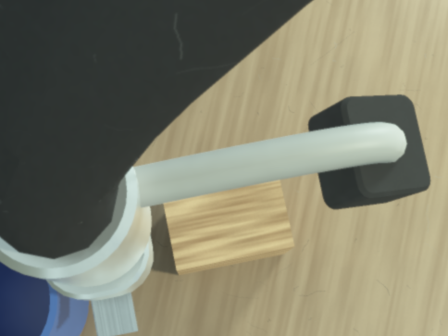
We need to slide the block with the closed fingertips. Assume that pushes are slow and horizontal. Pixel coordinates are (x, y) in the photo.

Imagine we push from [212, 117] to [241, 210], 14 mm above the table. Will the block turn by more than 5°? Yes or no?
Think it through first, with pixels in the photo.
In the photo, it goes mostly down.
The center of mass is at [226, 228].
The push's line passes right of the center of mass.
Pushing down, right of the center of mass, turns it clockwise.
Answer: Yes
